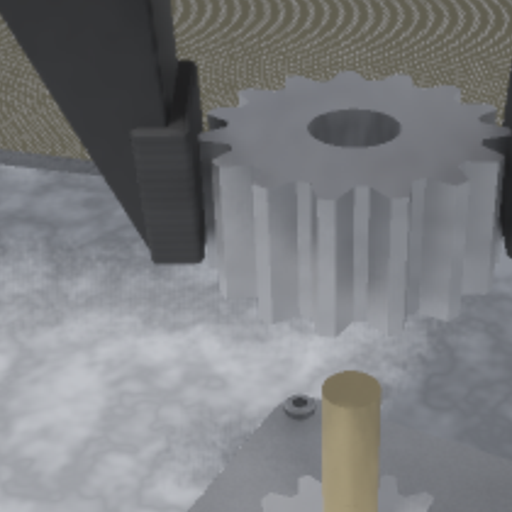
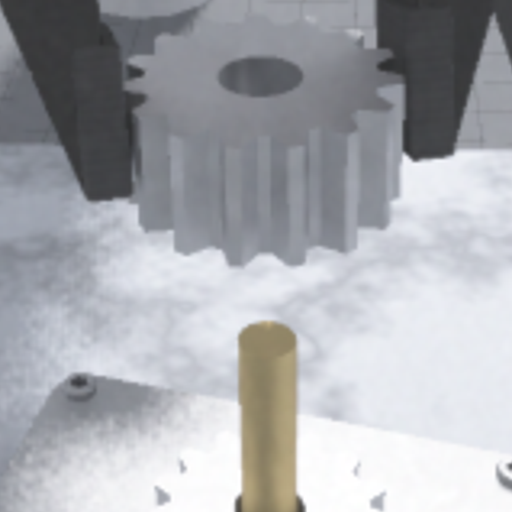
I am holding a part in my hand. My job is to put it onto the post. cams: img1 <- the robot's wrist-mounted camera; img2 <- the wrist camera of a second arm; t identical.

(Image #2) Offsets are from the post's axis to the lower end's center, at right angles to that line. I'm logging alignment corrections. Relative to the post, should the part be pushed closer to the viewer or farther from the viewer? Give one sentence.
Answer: It should be pushed closer to the viewer.
